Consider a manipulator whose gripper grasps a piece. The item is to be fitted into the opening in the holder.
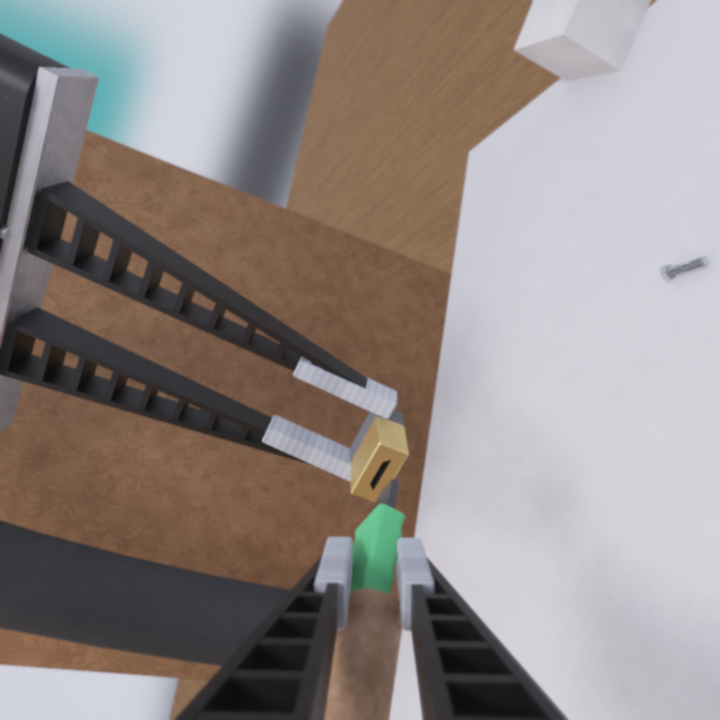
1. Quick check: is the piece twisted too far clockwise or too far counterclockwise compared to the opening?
clockwise
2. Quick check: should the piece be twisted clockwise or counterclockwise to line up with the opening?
counterclockwise
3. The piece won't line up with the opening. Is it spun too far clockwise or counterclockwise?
It's spun 4° too far clockwise.
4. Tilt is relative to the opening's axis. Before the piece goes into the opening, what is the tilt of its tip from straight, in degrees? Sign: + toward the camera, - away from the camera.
+7°
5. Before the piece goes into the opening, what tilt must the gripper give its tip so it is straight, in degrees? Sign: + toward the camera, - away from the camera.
-7°
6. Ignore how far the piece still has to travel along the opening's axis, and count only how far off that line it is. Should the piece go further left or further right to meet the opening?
left
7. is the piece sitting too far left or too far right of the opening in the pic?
too far right
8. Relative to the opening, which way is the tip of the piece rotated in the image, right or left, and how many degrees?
Right, 13 degrees
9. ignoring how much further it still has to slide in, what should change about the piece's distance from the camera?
make it farther
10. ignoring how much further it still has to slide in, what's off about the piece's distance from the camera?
it's too close
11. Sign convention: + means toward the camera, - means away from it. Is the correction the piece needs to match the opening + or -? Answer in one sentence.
The correction is -.
